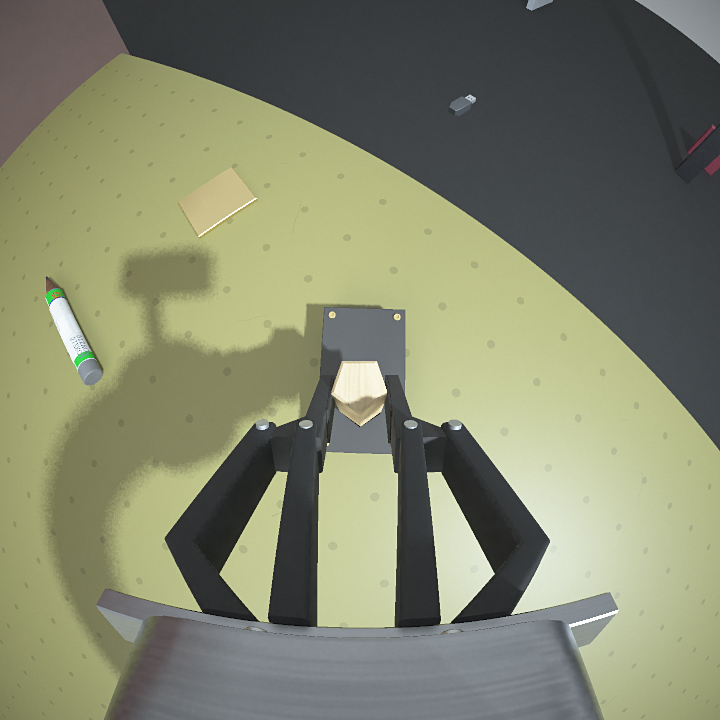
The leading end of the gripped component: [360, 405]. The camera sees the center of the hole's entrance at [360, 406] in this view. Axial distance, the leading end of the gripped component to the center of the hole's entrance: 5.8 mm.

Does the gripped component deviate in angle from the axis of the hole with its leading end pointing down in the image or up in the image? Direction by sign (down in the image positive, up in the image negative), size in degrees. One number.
2
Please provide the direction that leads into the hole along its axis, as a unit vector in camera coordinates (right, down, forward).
[0.00, 0.21, 0.98]
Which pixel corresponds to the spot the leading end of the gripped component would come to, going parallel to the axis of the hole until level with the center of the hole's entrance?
[360, 406]
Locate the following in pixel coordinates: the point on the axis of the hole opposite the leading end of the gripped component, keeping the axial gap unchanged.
[360, 405]
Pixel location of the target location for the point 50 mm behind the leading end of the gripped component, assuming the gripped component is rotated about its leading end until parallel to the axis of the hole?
[360, 394]
